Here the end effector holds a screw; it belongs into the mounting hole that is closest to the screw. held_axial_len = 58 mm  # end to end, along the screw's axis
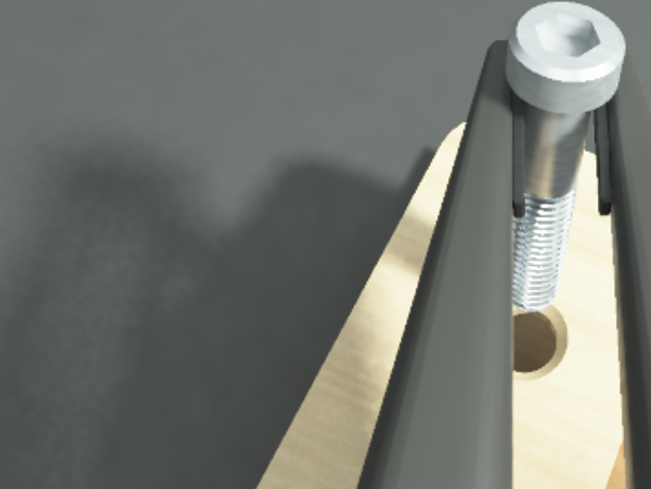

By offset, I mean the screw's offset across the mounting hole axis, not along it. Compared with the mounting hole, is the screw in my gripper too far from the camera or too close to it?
It's too far from the camera.

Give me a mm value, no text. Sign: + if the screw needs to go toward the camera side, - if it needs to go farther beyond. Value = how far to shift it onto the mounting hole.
6.6

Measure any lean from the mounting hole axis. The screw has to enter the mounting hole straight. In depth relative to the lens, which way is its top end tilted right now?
Away from the lens

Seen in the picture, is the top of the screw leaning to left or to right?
right

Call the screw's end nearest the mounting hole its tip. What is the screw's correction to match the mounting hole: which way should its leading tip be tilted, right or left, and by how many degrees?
Right, 2.1 degrees

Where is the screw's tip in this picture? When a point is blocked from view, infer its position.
(529, 288)

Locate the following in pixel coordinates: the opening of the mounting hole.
(524, 336)

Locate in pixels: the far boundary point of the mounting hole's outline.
(527, 305)

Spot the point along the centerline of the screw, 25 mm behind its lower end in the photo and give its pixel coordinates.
(543, 196)

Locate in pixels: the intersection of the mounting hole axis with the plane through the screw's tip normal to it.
(525, 326)

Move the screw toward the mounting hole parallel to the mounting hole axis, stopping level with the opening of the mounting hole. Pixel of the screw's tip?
(528, 300)

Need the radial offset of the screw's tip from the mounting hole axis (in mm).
6.6
